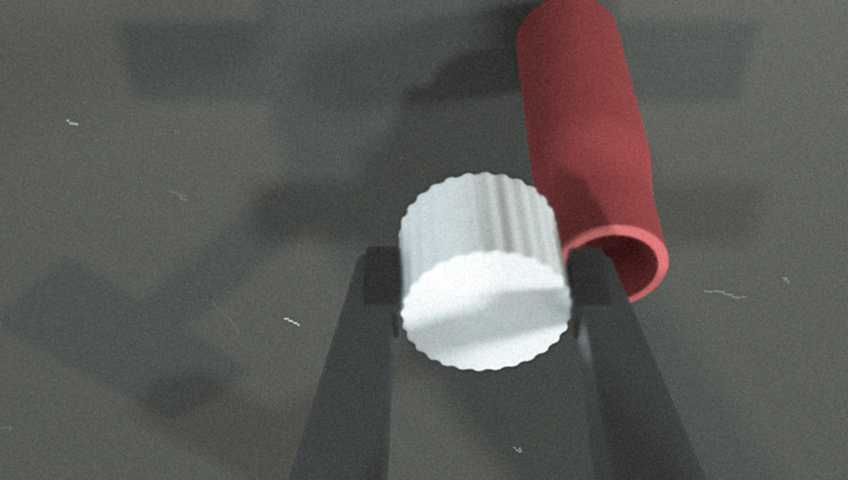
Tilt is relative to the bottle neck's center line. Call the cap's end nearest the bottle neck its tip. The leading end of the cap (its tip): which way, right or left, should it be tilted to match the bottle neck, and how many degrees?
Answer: Right, 3°

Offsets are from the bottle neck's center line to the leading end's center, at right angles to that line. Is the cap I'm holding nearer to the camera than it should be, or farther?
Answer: It's nearer than it should be.

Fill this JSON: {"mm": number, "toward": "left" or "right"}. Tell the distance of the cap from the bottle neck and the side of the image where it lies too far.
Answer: {"mm": 23, "toward": "left"}

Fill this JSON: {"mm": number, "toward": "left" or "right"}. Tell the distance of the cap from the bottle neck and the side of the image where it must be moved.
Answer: {"mm": 23, "toward": "right"}
